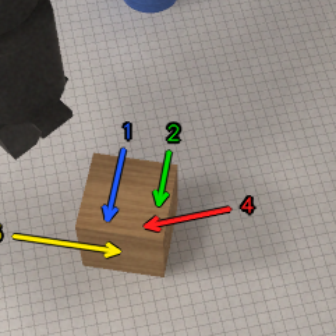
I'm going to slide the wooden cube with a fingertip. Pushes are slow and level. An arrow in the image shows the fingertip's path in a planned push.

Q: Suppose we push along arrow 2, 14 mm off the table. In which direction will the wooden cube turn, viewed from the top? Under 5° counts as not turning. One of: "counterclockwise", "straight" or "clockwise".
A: clockwise
